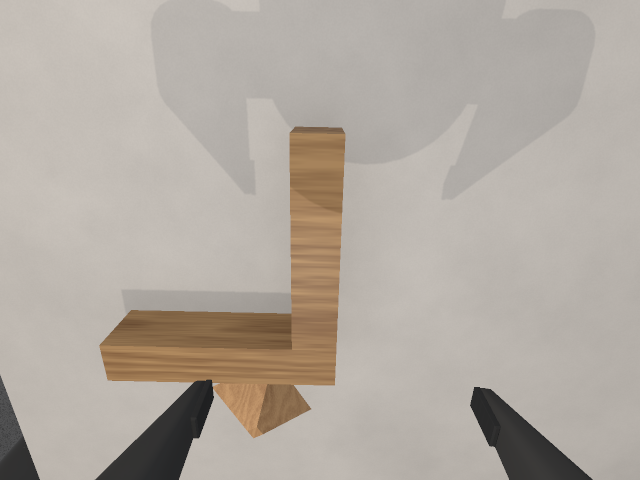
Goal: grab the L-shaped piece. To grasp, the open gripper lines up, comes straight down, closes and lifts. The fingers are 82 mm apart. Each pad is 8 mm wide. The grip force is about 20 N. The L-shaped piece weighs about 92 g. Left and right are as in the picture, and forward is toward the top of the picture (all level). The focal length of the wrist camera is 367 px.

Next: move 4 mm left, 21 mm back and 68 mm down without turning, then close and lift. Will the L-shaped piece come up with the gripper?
Yes.
